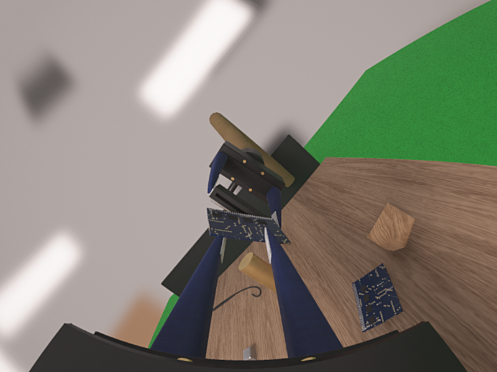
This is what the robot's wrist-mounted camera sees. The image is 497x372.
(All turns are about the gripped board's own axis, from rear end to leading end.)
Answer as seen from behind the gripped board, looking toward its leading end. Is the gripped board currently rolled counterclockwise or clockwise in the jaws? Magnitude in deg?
16.7° clockwise
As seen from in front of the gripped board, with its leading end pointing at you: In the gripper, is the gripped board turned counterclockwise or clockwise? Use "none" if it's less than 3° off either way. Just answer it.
counterclockwise
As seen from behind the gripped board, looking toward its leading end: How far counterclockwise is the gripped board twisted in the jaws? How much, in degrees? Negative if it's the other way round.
-16.7
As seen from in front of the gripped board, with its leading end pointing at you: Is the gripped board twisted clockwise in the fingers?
no
